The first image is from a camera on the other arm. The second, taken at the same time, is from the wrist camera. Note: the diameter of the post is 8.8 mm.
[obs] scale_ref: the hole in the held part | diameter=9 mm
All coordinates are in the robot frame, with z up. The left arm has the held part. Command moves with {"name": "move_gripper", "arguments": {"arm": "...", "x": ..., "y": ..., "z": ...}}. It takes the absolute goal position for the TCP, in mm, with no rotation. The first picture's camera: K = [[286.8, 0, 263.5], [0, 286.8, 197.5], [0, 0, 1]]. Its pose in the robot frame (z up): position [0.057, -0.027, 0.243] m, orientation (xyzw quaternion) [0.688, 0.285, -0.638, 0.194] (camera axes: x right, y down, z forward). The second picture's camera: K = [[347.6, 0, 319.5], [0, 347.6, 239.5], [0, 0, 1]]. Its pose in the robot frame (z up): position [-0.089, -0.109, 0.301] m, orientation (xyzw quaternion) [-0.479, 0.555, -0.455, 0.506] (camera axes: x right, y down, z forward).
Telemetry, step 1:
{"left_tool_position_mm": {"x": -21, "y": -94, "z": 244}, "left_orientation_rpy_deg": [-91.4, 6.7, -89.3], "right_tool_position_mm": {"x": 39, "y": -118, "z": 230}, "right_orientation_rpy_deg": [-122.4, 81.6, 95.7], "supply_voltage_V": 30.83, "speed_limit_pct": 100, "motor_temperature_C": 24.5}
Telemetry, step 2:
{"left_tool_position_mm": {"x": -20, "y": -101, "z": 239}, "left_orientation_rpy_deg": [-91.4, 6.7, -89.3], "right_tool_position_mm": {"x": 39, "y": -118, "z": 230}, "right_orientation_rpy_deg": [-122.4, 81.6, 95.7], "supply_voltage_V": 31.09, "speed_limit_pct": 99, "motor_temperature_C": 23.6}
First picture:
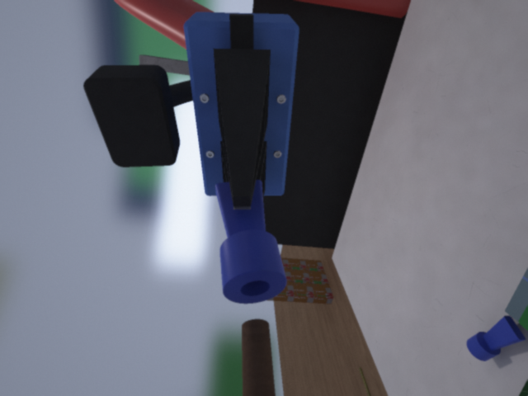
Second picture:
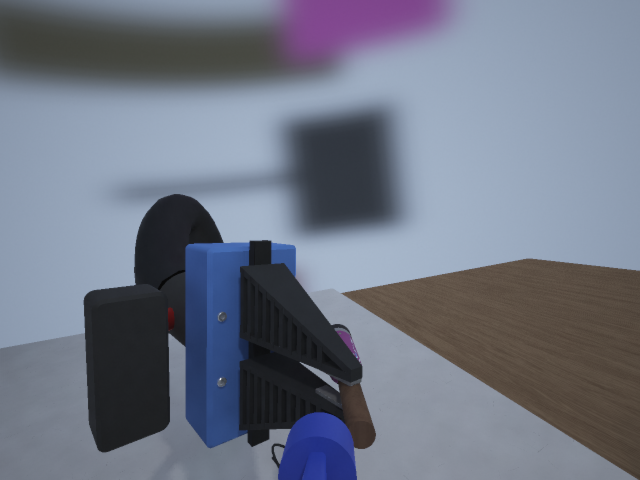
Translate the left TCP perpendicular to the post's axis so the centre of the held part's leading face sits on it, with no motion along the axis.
{"name": "move_gripper", "arguments": {"arm": "left", "x": -20, "y": -114, "z": 238}}
